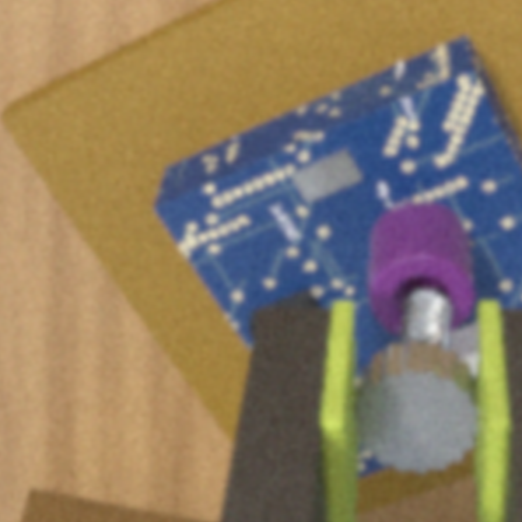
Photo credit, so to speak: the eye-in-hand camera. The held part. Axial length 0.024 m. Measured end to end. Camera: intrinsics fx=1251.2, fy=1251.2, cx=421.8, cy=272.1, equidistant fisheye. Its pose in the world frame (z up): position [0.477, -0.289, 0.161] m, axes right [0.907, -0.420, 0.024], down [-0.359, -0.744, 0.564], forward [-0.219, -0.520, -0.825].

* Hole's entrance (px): x=422, y=300
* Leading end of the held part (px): x=427, y=309
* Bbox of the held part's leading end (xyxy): [404, 290, 450, 328]
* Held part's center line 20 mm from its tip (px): x=417, y=402
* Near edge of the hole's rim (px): x=421, y=278
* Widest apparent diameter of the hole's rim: 52 px
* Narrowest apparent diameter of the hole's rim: 42 px
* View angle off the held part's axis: 32°
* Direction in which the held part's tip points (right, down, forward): [0.06, -0.51, 0.86]
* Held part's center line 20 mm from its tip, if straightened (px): x=432, y=411
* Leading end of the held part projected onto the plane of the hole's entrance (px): x=427, y=300

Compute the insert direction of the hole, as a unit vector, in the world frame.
[0.00, 0.00, -1.00]

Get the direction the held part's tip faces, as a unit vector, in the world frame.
[0.05, -0.09, -0.99]

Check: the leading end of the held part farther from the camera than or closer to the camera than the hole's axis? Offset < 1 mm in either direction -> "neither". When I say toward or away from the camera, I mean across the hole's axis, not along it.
neither

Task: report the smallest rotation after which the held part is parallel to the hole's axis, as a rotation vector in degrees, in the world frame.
[5, 3, 0]

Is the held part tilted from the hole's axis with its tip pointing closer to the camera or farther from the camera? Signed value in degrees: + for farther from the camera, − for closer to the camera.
4

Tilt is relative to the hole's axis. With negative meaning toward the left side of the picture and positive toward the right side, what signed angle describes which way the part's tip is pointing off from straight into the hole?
+5°

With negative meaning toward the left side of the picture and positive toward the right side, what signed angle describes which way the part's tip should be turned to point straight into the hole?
-5°
